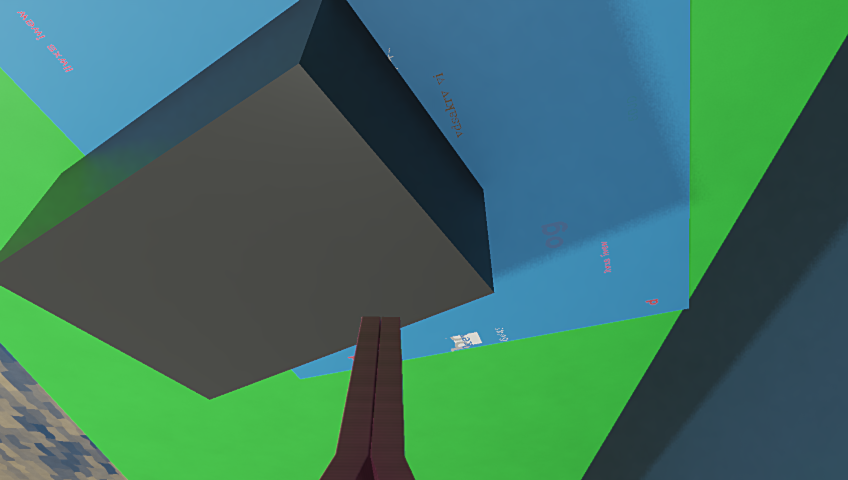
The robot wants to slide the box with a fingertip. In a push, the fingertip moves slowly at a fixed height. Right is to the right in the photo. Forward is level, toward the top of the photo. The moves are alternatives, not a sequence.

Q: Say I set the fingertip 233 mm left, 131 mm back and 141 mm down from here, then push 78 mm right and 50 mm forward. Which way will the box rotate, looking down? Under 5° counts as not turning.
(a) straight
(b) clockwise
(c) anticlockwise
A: b

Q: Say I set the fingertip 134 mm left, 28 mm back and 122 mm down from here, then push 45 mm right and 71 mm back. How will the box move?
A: It slides along with almost no turn.

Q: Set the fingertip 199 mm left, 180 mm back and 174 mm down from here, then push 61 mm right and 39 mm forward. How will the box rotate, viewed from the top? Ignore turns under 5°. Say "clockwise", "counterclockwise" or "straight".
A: straight

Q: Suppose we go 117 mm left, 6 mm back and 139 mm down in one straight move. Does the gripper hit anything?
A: No.

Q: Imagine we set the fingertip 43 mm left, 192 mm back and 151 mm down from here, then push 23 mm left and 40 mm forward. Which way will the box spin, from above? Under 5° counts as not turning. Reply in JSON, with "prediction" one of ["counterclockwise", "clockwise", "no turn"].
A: {"prediction": "no turn"}

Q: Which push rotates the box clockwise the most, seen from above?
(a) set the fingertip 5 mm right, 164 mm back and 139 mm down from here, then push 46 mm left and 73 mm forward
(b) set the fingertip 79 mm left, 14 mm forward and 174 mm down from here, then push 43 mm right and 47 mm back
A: (b)

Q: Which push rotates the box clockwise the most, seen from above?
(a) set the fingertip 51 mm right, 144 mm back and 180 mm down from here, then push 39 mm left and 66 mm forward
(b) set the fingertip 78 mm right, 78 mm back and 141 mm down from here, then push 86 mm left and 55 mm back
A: (b)
